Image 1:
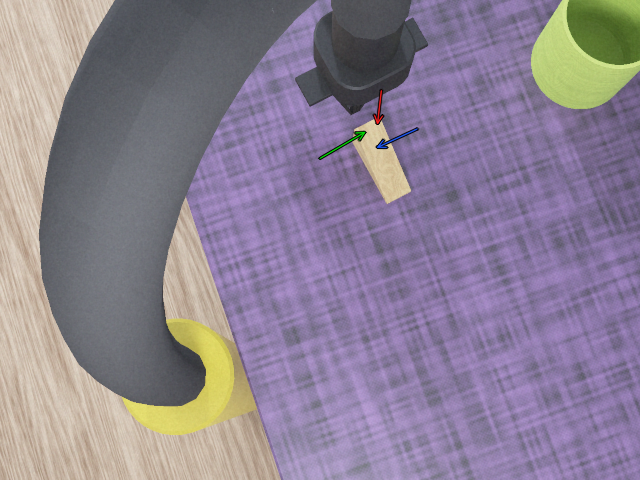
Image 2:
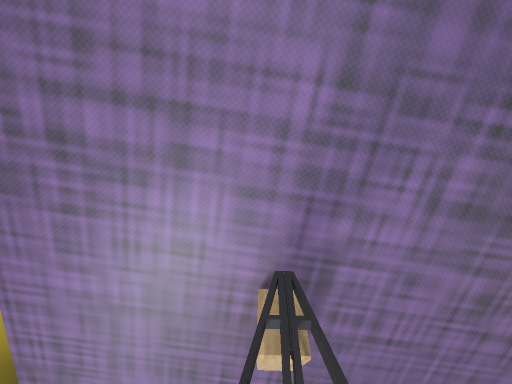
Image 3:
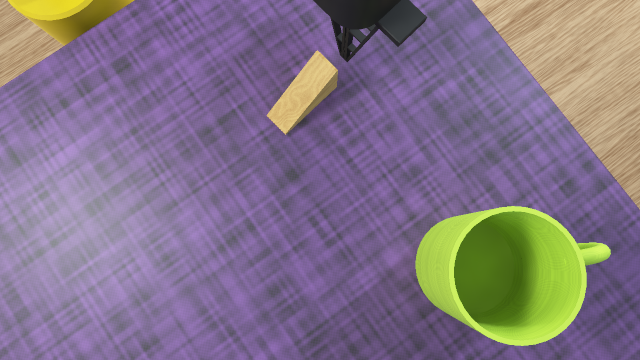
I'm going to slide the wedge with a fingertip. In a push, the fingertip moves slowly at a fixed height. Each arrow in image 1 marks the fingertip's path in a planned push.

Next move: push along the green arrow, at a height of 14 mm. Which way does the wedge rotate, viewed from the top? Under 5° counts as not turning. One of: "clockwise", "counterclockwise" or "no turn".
clockwise
